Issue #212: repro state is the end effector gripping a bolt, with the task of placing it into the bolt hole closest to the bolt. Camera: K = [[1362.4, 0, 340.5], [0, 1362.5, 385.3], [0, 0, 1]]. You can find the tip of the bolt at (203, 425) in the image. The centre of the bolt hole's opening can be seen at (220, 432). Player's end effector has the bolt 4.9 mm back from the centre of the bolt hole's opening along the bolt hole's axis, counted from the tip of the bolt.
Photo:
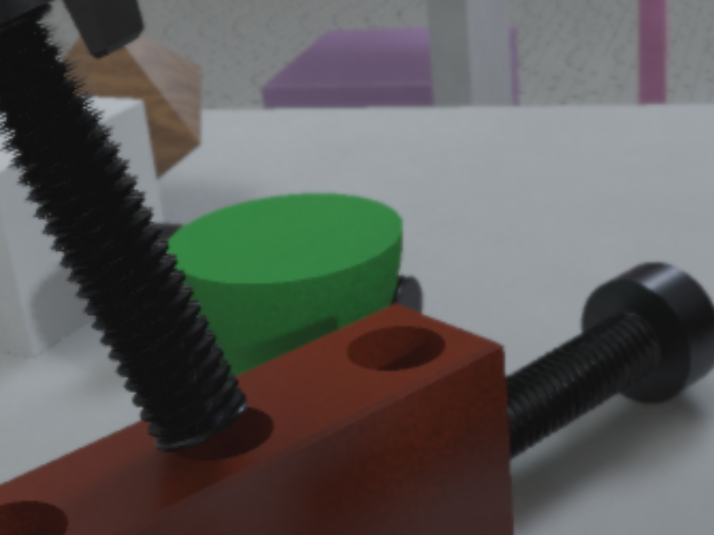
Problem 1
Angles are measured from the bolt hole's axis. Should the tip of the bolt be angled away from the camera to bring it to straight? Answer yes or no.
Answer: yes
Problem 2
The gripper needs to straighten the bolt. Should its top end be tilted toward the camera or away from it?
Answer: toward
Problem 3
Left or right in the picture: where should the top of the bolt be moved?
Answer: Right
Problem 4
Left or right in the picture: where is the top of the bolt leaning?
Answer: Left
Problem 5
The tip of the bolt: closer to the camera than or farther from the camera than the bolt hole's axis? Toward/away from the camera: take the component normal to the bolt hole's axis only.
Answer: closer
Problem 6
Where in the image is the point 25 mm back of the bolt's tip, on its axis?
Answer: (143, 309)
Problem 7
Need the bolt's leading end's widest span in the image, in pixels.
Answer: 96
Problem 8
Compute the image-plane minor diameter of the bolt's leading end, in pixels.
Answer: 29
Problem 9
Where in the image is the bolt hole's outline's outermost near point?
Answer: (224, 458)
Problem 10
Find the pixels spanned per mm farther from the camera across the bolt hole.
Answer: 2.5
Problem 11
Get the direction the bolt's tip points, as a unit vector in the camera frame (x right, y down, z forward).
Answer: [0.40, 0.86, 0.32]
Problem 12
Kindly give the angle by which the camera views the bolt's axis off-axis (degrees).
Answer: 73
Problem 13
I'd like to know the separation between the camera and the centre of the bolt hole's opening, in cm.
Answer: 26.5 cm
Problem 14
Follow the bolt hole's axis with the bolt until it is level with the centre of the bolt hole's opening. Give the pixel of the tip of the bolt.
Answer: (207, 448)
